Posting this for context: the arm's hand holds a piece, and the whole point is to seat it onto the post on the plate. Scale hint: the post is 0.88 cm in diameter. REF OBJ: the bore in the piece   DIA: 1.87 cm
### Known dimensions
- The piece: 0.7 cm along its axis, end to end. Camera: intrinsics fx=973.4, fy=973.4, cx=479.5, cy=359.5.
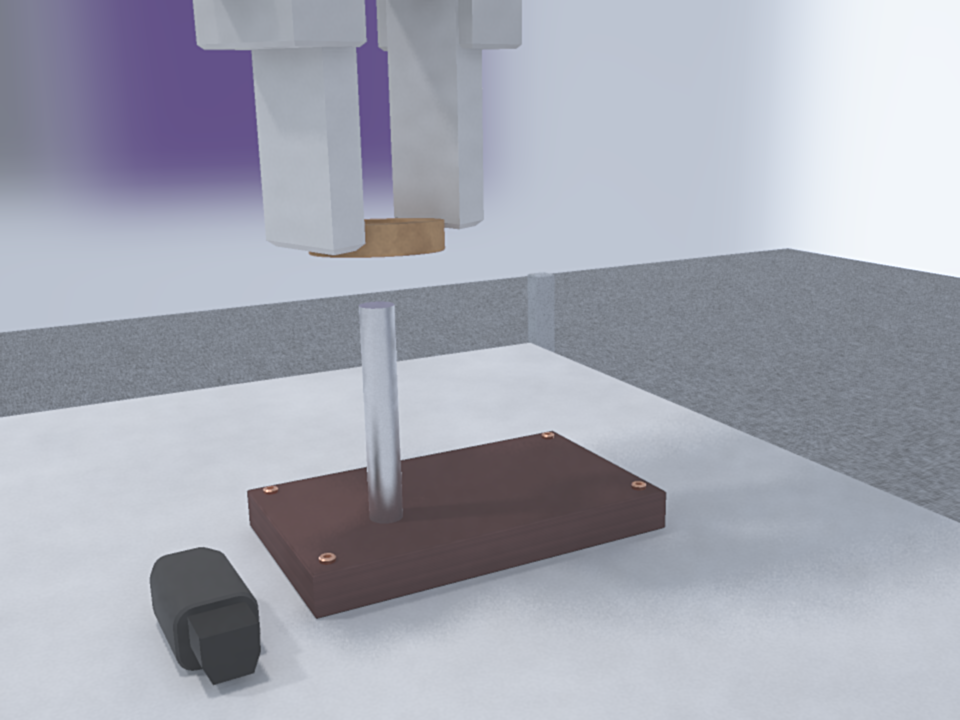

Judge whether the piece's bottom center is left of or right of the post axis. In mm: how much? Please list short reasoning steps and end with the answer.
Bottom at (377, 251), post at (376, 305)
Gap along the axis ≈ 13.4 mm
Pushed straight on, it lands at (379, 305)
Its miss has a component of 3.2 px right
Scale that way ≈ 4.03 px/mm
Offset = 3.2 / 4.03 = 0.8 mm
So: Right, 0.8 mm
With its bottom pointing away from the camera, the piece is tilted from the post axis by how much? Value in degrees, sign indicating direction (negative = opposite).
-4
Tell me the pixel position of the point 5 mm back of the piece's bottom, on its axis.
(376, 231)
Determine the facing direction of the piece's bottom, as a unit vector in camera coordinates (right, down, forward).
[0.03, 0.98, 0.19]
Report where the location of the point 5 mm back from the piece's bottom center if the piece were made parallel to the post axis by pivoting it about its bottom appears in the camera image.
(376, 231)
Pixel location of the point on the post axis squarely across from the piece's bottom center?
(374, 251)
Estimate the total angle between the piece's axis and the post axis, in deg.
4°
